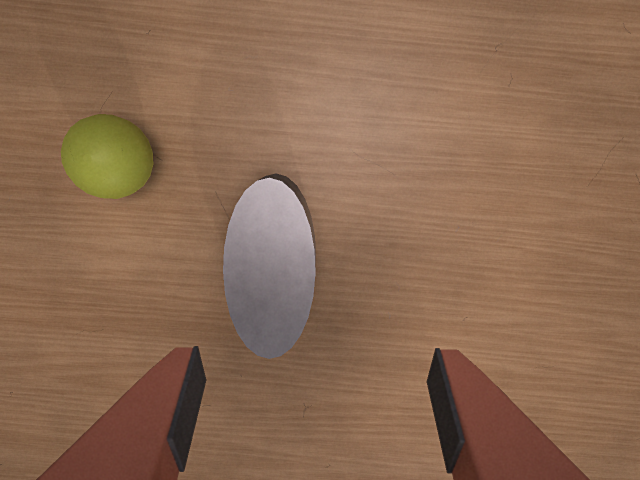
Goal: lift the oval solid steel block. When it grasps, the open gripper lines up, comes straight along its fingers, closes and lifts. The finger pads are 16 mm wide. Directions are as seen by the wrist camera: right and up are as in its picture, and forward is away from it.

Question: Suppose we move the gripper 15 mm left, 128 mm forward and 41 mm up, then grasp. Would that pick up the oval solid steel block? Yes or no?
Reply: No
